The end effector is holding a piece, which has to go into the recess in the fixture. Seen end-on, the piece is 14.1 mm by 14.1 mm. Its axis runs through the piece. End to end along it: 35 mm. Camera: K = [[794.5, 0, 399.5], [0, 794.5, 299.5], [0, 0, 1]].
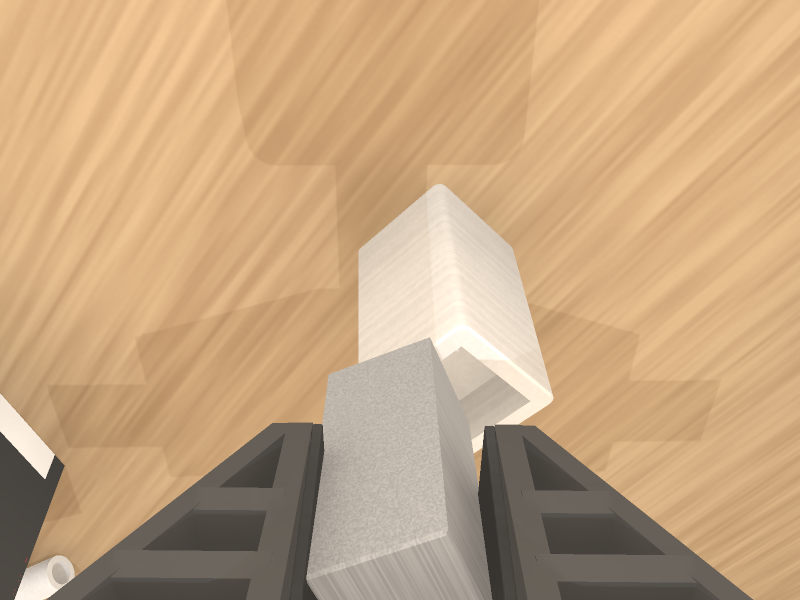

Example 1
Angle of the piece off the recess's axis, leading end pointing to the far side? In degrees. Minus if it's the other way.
12

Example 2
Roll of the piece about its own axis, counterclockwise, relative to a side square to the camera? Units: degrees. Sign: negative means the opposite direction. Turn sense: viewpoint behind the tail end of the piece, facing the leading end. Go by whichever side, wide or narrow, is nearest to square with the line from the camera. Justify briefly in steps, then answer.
Across its leading end, its midline runs from (351, 414) to (449, 379)
Square to the camera, that would run from (346, 398) to (453, 395)
So it's rolled about 22° counterclockwise
Answer: 22

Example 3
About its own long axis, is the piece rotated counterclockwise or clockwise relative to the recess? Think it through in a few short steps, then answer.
Across its leading end, its midline runs from (351, 414) to (449, 379)
Matched to the recess, that would run from (362, 428) to (438, 364)
So it's rolled about 22° clockwise
Answer: clockwise

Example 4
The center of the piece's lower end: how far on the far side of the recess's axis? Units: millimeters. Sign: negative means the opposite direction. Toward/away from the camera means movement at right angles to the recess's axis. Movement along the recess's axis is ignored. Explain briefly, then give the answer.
Leading end at (399, 397), recess at (456, 402)
Gap along the axis ≈ 3.9 mm
Pushed straight in, it lands at (398, 376)
Its miss has a component of 31.2 px to the near side
Scale that way ≈ 5.2 px/mm
Offset = 31.2 / 5.2 = 6.0 mm
Answer: -6.0

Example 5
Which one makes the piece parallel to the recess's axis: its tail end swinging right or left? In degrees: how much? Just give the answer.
right, 1 degree

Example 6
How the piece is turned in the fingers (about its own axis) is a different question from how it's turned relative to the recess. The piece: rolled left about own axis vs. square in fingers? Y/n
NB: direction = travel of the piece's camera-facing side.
yes

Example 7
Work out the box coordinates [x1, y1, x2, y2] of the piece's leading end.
[328, 335, 468, 453]

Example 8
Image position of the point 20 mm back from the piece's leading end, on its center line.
(402, 497)
